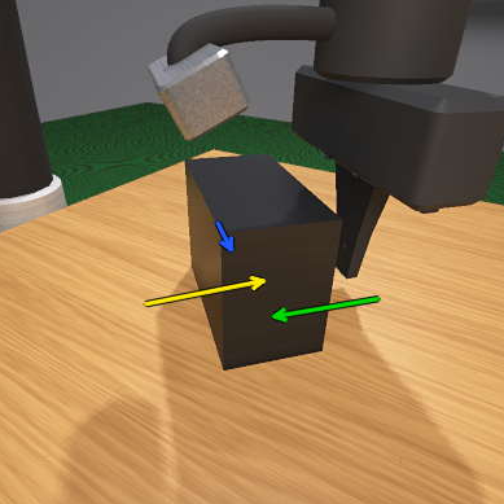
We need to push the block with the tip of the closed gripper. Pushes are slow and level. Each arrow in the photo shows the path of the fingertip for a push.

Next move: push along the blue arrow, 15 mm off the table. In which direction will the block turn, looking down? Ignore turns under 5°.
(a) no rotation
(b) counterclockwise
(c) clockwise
a
